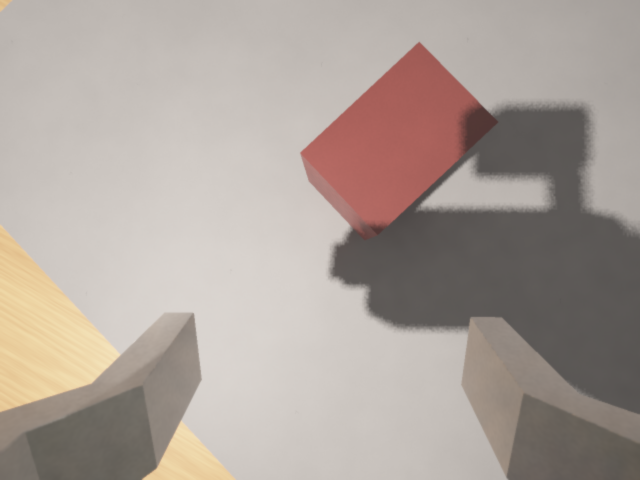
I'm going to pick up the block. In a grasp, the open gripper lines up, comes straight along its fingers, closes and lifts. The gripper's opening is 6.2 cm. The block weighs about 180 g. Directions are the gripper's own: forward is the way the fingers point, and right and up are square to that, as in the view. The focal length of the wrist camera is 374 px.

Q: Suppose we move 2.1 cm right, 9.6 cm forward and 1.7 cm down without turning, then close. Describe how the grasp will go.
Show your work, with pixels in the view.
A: Open fingertips: [311, 265] and [438, 266]
Their height above the table: 3.2 cm
Way in: clear.
Between the pads: nothing. They close 0.6 cm to the side of it.
Answer: The fingers miss it, and close on air.

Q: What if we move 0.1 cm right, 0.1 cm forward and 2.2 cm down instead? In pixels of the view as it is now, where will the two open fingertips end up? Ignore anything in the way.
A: [211, 417] and [456, 423]

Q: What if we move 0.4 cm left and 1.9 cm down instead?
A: [190, 411] and [440, 417]

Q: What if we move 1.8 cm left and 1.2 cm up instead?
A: [113, 301] and [389, 305]

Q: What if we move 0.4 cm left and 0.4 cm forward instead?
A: [189, 338] and [445, 342]

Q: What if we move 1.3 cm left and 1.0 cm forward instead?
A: [163, 324] and [401, 327]

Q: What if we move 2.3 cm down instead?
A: [207, 424] and [454, 430]

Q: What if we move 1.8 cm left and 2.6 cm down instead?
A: [139, 434] and [381, 440]
